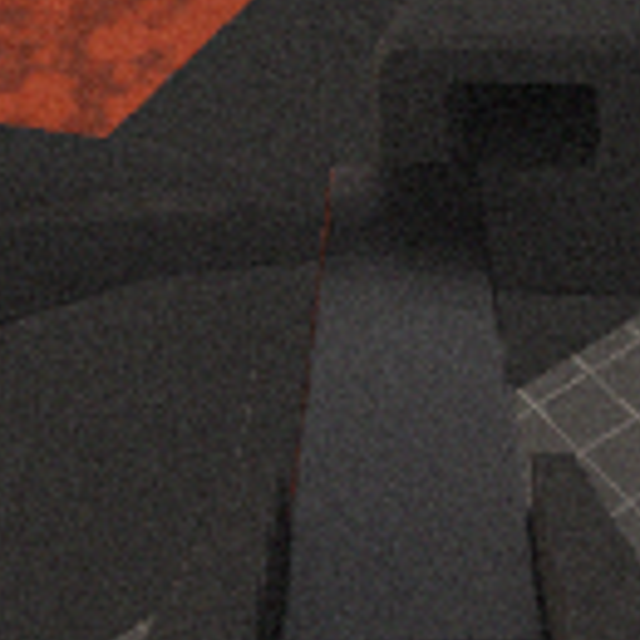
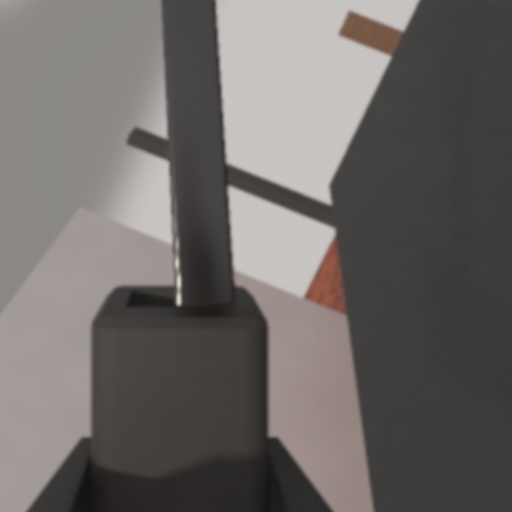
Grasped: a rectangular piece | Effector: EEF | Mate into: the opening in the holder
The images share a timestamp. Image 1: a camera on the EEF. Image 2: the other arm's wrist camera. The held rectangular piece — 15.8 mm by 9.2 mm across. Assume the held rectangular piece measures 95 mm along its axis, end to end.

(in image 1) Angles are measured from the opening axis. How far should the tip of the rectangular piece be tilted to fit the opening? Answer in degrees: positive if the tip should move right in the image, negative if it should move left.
+8°

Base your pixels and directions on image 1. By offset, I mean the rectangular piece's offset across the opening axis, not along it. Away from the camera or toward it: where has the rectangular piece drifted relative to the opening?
Away from it

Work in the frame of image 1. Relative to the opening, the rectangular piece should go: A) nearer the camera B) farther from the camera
A

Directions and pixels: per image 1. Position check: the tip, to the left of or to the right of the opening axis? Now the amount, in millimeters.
Left, 9.0 mm

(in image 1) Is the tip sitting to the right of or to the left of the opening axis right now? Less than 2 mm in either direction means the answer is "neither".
Left

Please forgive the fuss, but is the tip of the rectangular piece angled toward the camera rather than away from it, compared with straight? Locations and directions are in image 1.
No

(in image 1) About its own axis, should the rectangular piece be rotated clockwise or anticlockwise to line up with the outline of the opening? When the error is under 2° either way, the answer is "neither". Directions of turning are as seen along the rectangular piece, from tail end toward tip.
neither
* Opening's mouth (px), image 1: [522, 128]
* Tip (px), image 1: [404, 205]
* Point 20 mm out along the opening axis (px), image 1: [503, 192]
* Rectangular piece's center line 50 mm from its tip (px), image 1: [407, 396]
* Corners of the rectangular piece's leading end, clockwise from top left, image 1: [330, 164], [476, 161], [478, 246], [331, 249]
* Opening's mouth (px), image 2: [155, 298]
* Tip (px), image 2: [204, 303]
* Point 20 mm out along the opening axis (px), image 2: [155, 187]
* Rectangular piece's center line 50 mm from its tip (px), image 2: [188, 13]
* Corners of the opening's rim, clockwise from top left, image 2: [131, 290], [182, 290], [182, 307], [124, 307]
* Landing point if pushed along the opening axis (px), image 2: [204, 313]
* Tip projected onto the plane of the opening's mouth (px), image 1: [406, 200]

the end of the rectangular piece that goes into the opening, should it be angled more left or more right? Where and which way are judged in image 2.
left

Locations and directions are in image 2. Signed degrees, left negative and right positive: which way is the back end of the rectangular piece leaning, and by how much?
-3°
